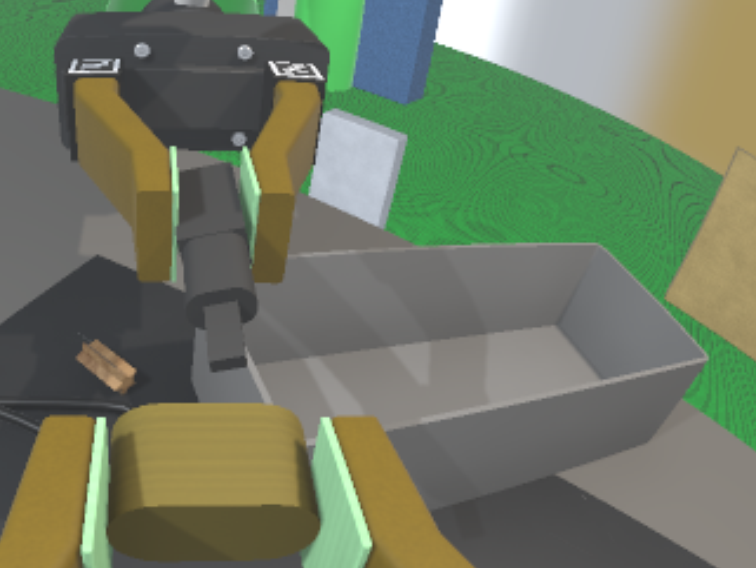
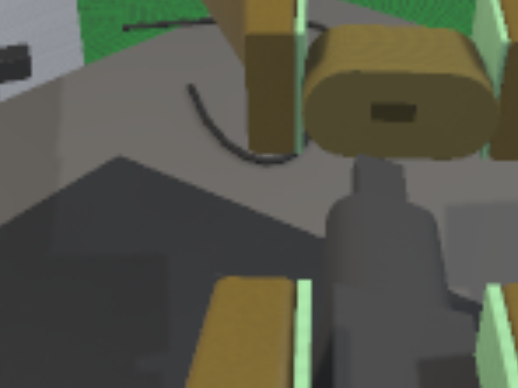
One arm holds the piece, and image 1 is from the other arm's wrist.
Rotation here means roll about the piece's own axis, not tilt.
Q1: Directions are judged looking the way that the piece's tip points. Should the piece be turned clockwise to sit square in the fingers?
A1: No
